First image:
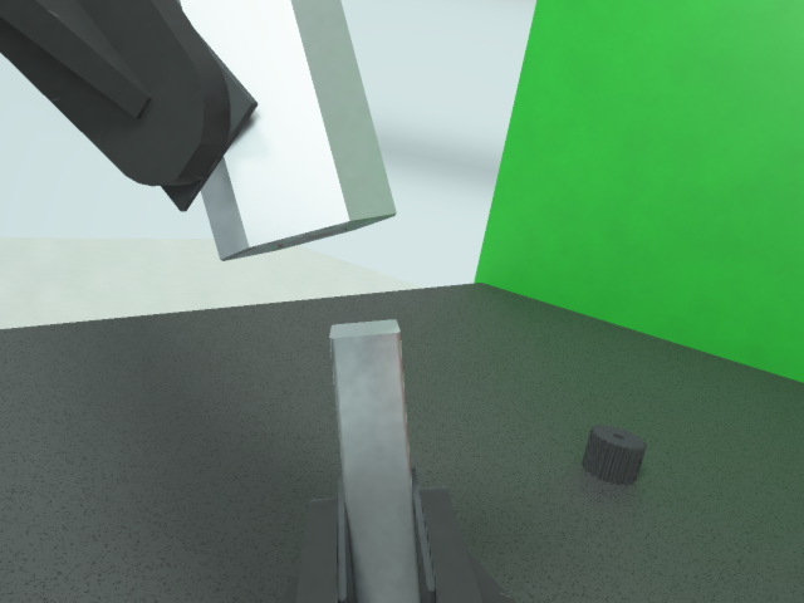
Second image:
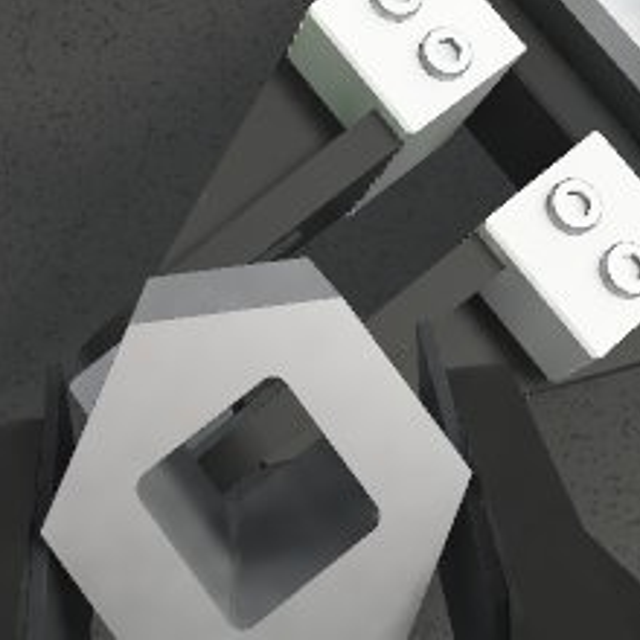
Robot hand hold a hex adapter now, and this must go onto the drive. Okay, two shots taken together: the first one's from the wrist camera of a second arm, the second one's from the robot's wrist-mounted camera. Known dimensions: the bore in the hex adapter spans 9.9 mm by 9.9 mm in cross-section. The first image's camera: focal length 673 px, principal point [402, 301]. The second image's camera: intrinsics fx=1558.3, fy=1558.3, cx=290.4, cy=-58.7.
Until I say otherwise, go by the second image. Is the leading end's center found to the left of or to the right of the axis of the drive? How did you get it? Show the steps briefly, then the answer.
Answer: Leading end at [244, 408], drive at [148, 394]
Gap along the axis ≈ 13.4 mm
Pushed straight on, it lands at [245, 414]
Its miss has a component of 97.5 px right
Scale that way ≈ 12.42 px/mm
Offset = 97.5 / 12.42 = 7.9 mm
Final answer: Right
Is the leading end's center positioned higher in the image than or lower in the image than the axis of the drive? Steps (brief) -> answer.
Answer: Leading end at [244, 408], drive at [148, 394]
Gap along the axis ≈ 13.4 mm
Pushed straight on, it lands at [245, 414]
Its miss has a component of 19.0 px toward the bottom of the picture
Scale that way ≈ 12.94 px/mm
Offset = 19.0 / 12.94 = 1.5 mm
Final answer: Lower
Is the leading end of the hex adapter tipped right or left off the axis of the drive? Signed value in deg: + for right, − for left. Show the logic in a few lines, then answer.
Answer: Leading end at [244, 408]
20 mm back along its center line: [253, 465]
If it were straight, that would be at [241, 397]
The difference has a component of 11.6 px right
At about 16.7 px/mm, that's 11.6 / 16.7 = 0.7 mm
Its rear end leans asin(0.7 / 20) = 2° that way, so its leading end points left
Final answer: -2
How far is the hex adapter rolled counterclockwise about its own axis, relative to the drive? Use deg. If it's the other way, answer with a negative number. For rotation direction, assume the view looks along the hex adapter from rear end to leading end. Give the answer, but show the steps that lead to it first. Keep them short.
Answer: Across its leading end, its midline runs from [131, 497] to [355, 321]
Matched to the drive, that would run from [132, 498] to [354, 319]
So it's rolled about 1° clockwise
Final answer: -1
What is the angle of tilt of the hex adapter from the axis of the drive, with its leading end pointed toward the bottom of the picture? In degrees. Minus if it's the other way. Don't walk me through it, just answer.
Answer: -11
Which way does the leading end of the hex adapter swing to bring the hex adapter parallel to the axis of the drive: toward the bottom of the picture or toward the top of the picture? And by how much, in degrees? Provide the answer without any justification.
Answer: 11° down
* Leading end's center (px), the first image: [309, 238]
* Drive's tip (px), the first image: [364, 328]
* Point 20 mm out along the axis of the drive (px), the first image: [351, 183]
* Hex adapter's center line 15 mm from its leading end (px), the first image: [277, 123]
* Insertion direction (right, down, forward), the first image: [0.08, 0.98, 0.16]
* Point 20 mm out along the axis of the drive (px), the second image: [129, 382]
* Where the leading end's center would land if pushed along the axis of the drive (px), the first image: [319, 340]
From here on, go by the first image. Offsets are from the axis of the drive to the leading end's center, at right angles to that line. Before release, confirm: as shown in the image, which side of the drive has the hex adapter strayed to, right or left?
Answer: Left
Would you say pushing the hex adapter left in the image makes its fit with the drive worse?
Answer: Yes
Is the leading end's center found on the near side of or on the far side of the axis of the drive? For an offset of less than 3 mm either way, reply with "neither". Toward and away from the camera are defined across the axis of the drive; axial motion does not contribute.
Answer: Near side
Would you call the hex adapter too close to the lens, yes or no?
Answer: Yes
